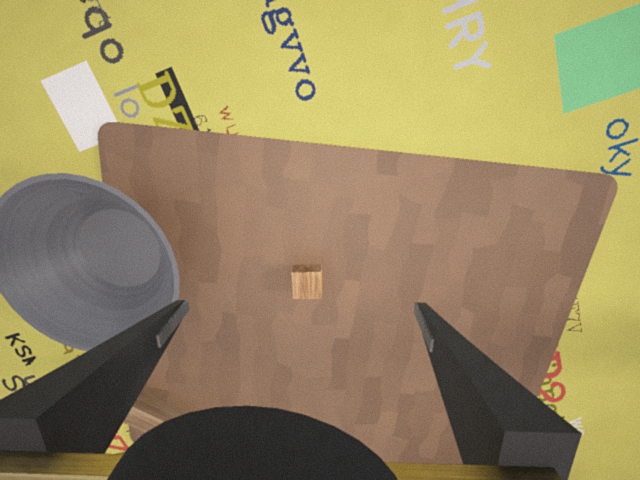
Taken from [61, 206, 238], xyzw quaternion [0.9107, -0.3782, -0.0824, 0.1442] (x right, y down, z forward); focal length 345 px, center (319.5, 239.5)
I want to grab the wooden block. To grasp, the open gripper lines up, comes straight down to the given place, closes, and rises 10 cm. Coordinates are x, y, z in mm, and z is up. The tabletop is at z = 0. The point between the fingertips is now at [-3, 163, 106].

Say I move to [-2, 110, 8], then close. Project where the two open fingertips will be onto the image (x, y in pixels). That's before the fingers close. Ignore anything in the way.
[299, 282] and [433, 283]

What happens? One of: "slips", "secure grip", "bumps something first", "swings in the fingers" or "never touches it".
bumps something first
